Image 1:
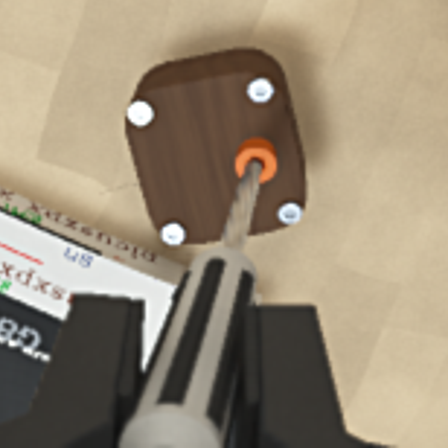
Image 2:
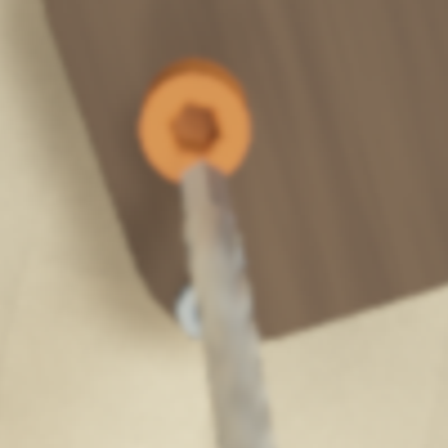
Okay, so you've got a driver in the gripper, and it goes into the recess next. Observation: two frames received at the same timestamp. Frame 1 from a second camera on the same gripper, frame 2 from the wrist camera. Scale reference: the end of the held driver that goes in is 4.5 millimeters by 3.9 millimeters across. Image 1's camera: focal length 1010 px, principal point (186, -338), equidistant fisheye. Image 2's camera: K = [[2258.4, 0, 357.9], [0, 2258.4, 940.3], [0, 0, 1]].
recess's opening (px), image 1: (256, 165)
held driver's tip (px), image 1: (253, 168)
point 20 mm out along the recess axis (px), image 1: (254, 200)
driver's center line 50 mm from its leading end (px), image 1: (234, 236)
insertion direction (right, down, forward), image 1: [0.08, 0.07, 0.99]
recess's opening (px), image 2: (195, 130)
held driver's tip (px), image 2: (203, 182)
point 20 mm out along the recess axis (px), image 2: (193, 189)
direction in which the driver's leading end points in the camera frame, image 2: [-0.12, -0.66, 0.74]
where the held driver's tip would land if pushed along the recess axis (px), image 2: (203, 159)
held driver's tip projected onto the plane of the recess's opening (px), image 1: (253, 155)
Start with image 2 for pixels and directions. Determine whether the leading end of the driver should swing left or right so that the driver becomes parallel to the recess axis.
right
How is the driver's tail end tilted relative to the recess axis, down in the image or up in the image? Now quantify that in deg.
down, 8.3°
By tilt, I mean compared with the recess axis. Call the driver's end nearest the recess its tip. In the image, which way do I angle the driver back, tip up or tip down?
Tip down
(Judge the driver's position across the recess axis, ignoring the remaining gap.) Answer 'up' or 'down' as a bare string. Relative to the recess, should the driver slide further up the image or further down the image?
up
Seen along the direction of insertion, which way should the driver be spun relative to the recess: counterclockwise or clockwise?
It should be spun counterclockwise.
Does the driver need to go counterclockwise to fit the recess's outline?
Yes
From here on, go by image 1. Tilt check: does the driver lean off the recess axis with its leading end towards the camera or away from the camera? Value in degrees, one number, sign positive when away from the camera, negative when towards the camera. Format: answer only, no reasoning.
8.4
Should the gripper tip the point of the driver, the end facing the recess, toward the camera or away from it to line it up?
Toward the camera
